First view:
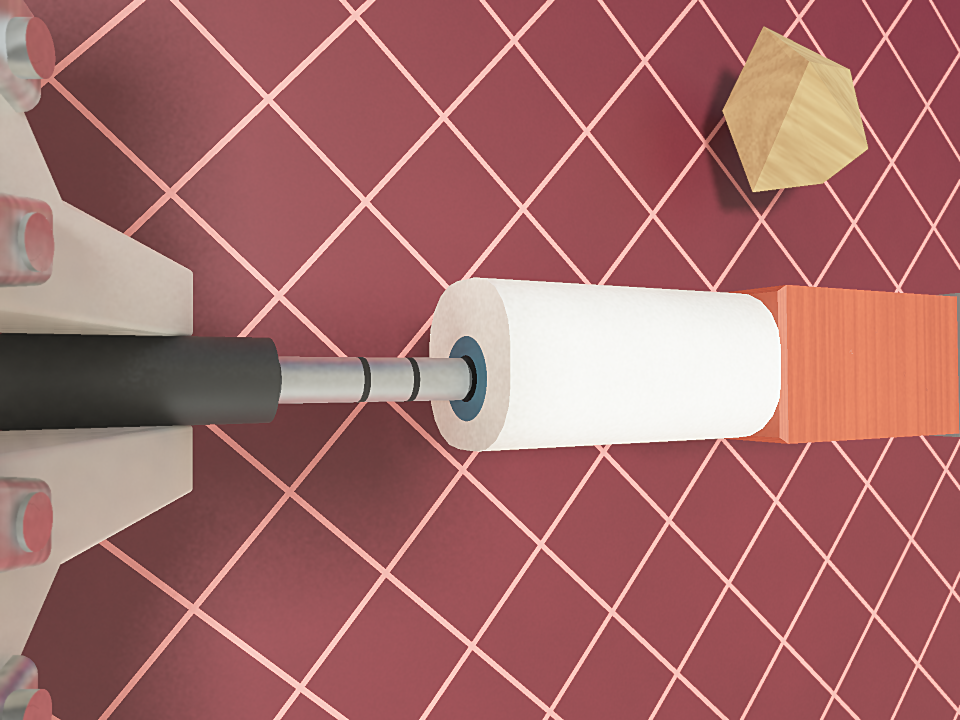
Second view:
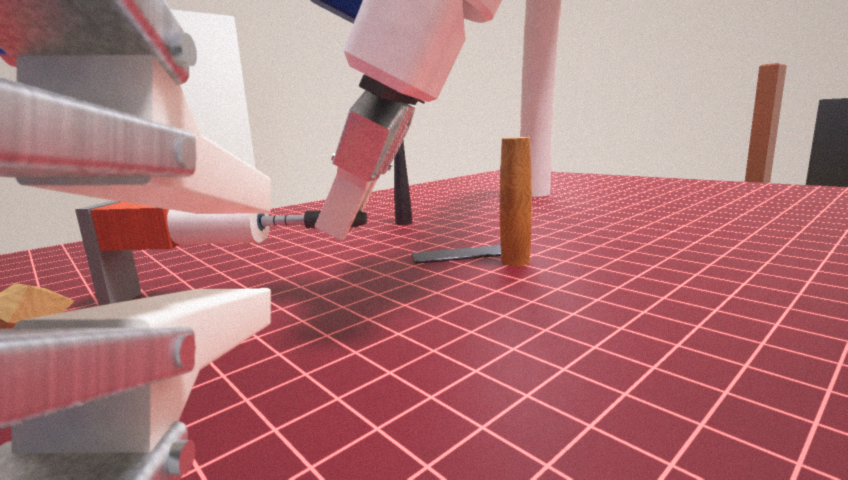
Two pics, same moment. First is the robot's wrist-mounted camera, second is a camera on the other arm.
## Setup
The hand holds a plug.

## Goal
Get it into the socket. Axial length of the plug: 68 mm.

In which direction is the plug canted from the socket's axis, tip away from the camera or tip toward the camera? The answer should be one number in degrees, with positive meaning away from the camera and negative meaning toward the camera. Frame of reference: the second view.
0.0

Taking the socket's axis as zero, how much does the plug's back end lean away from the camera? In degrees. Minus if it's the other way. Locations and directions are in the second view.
0.0
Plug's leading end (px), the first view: (465, 379)
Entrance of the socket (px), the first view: (465, 378)
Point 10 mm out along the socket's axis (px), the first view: (405, 378)
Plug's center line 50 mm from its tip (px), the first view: (105, 381)
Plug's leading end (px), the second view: (261, 221)
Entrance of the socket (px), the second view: (261, 221)
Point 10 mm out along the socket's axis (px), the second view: (276, 220)
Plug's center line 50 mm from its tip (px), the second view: (337, 218)
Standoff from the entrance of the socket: 0 mm
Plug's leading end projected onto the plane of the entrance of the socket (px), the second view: (261, 221)
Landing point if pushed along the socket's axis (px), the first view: (466, 379)
